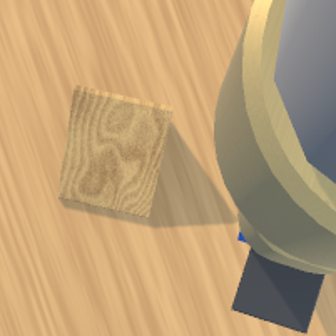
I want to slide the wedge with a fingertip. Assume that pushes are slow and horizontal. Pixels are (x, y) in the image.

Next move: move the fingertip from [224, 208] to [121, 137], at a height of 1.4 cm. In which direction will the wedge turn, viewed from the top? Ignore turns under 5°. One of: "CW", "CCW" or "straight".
straight
